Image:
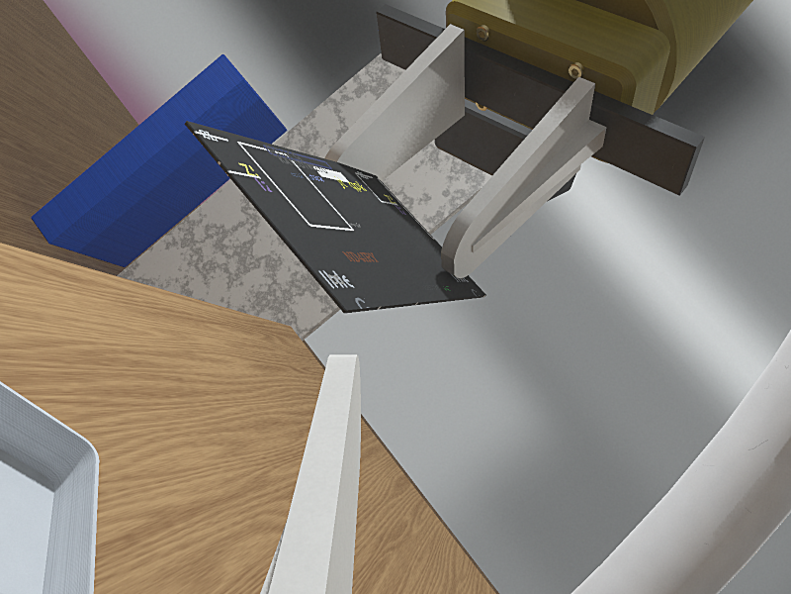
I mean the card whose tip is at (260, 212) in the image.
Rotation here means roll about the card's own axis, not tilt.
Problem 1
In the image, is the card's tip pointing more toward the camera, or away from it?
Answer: toward

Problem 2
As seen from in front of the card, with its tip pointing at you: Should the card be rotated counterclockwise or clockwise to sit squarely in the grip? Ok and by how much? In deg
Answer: 17° counterclockwise
